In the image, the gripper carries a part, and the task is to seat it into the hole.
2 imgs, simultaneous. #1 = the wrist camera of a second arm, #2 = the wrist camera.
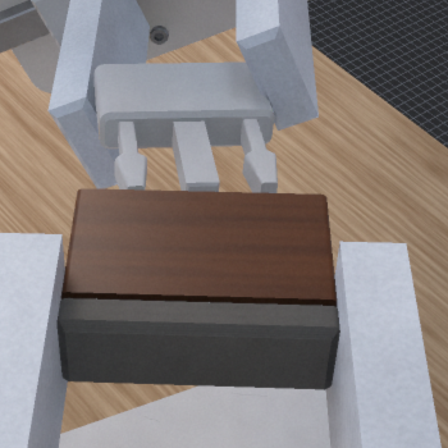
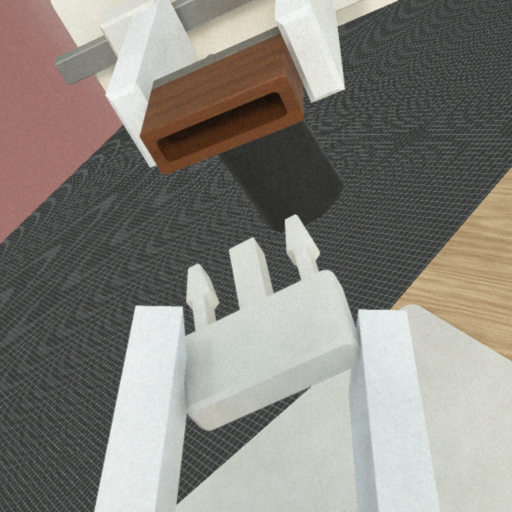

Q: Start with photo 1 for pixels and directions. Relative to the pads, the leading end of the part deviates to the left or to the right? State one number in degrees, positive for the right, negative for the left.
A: 9
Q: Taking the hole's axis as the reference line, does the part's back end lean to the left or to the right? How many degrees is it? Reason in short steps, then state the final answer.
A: Leading end at (202,196)
30 mm back along its center line: (182,108)
If it were straight, that would be at (204,99)
The difference has a component of 22.3 px to the left
At about 5.02 px/mm, that's 22.3 / 5.02 = 4.4 mm
Its back end leans asin(4.4 / 30) = 8° that way, so its leading end points to the right
So: Left, 8°
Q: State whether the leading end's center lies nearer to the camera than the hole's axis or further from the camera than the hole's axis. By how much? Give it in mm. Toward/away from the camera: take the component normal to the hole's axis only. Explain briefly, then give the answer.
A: Photo 1: leading end at (202,196), hole at (200,221)
Photo 2: leading end at (246,250), hole at (220,128)
Let g be the gap along the axis, d the offset away from photo 1's camera, and s the offset to the right in photo 1
s ≈ 0.2 mm
In photo 1 it looks 4.4 mm out along the axis: 0.66 g - 0.76 d = 4.4
In photo 2 it looks 25.1 mm out along the axis: 0.49 g + 0.74 d + 0.46 s = 25.1
Solving: g = 25.9 mm, d = 16.7 mm
So: Further, 16.7 mm
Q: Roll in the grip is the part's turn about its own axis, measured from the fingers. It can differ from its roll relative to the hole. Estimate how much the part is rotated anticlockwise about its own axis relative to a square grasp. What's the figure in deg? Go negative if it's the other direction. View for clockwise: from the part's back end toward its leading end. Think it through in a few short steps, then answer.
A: Across its leading end, its midline runs from (127,198) to (276,194)
Square in the fingers, that would run from (134,225) to (272,166)
So it's rolled about 27° anticlockwise
So: 27
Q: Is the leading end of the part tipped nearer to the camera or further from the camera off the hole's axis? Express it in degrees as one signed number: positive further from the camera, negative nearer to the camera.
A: -4
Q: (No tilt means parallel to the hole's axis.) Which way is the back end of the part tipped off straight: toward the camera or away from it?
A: The back end is tipped away from the camera.
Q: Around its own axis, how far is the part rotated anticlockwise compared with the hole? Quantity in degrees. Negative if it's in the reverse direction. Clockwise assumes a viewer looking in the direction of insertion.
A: 3
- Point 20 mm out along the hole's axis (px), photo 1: (202,141)
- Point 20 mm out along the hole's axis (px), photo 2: (215,175)
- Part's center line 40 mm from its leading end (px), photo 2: (274,382)
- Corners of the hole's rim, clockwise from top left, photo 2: (154,141), (277,90), (289,114), (167,163)
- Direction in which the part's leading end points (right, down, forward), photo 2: [-0.11, -0.68, 0.73]
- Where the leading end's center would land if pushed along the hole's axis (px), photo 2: (249,184)
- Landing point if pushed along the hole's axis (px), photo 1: (199,298)
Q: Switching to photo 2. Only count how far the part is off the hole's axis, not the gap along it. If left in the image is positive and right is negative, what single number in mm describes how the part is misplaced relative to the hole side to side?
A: -8.0 mm
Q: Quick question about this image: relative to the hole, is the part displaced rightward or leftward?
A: It's displaced rightward.
